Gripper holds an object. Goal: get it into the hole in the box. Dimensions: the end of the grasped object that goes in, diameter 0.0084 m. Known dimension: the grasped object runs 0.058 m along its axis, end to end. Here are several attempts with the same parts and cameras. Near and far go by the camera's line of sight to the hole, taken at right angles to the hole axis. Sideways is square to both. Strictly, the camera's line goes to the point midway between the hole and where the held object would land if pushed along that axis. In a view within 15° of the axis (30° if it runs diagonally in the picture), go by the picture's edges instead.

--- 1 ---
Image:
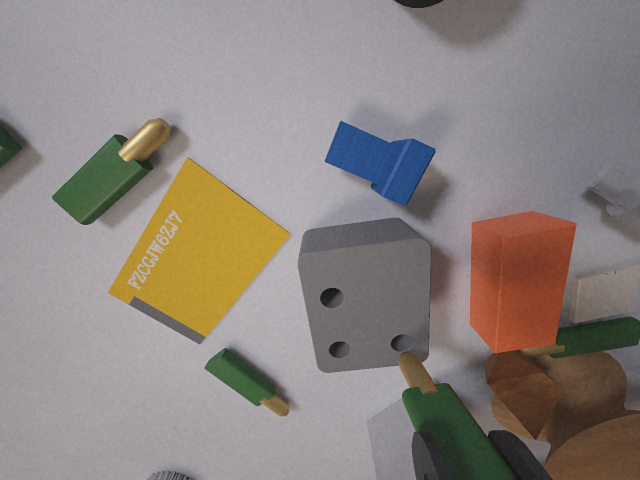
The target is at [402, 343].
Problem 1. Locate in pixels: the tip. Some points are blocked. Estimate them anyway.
[405, 357]
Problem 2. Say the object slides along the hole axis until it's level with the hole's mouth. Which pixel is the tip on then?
[402, 348]

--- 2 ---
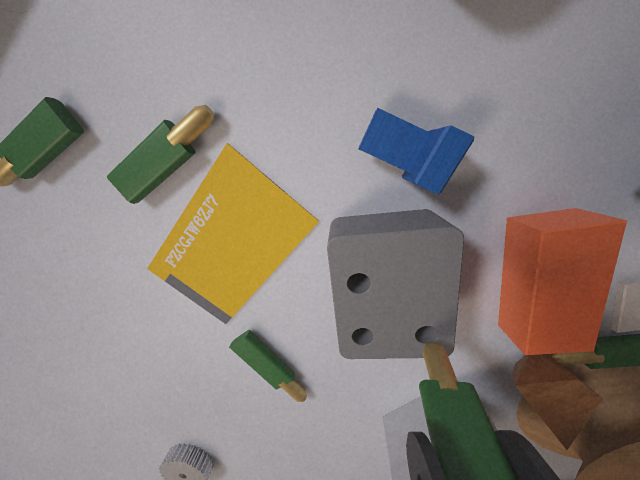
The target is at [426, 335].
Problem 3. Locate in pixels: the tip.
[432, 346]
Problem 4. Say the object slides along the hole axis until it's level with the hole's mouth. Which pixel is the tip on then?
[428, 337]

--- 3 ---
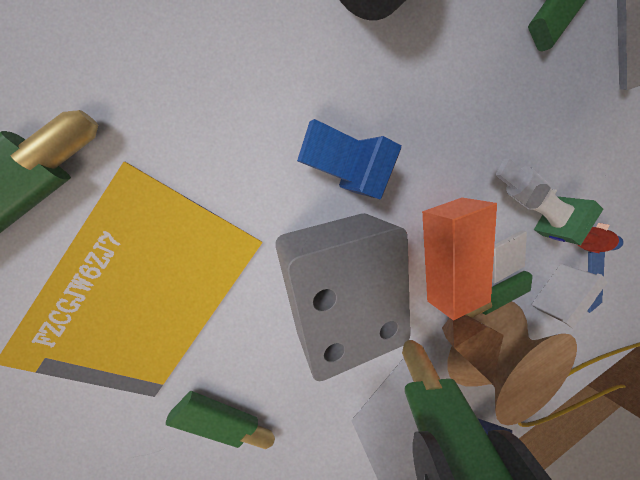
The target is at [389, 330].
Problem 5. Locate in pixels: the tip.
[409, 344]
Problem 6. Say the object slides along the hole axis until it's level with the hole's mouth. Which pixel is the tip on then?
[393, 327]

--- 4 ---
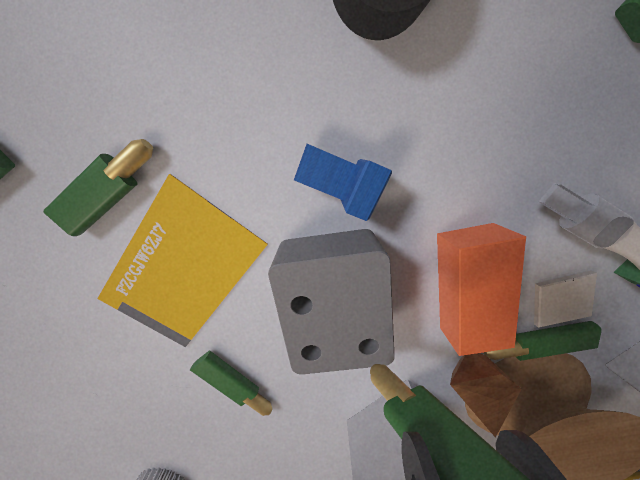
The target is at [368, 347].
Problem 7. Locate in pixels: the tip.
[375, 370]
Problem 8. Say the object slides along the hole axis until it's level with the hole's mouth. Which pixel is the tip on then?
[369, 346]

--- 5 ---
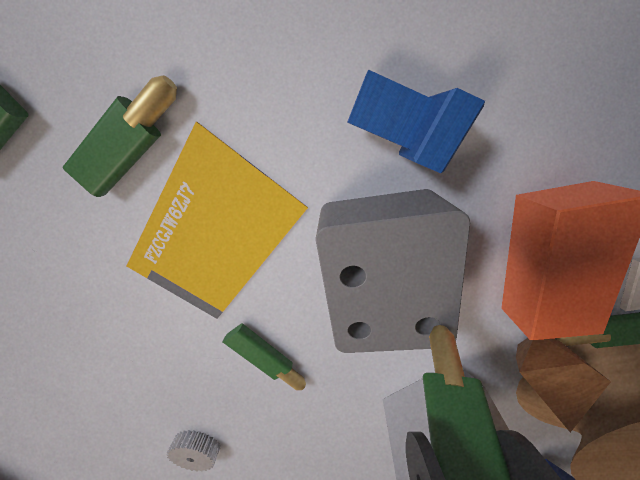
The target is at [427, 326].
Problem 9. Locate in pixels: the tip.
[440, 329]
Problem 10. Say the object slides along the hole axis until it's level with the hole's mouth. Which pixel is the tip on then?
[438, 325]

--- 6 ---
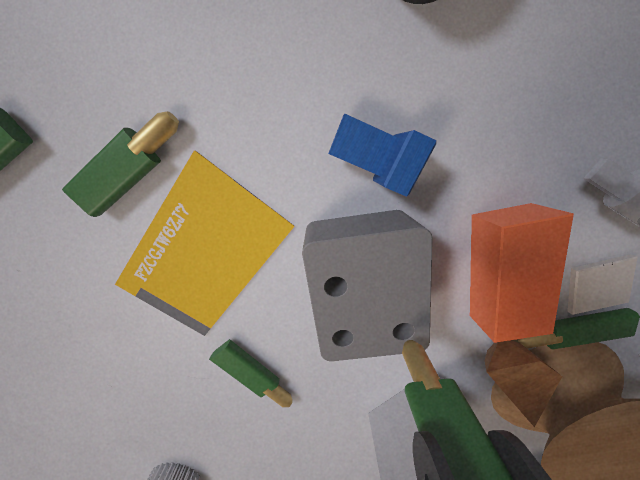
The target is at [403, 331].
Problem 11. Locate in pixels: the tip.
[409, 344]
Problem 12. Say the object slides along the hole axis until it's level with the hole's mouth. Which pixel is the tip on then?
[403, 331]

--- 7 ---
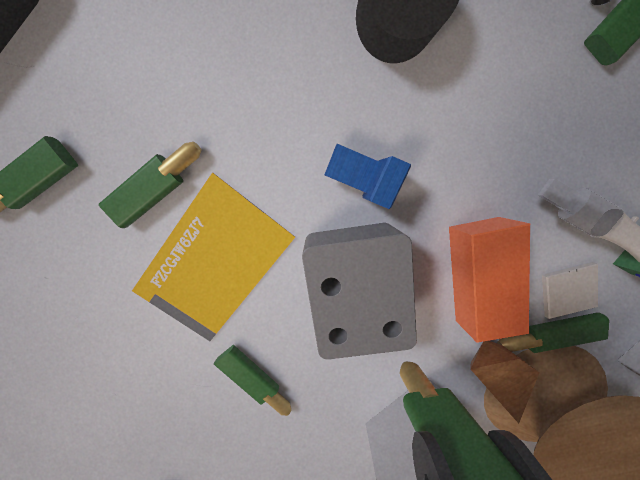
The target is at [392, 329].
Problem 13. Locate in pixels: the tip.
[407, 367]
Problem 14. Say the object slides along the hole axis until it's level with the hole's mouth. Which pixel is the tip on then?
[393, 337]

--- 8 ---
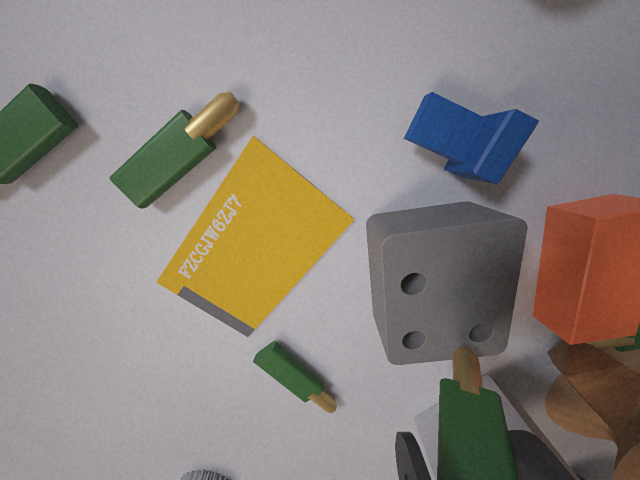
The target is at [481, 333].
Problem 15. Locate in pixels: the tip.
[464, 351]
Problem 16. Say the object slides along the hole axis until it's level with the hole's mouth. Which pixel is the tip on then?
[458, 343]
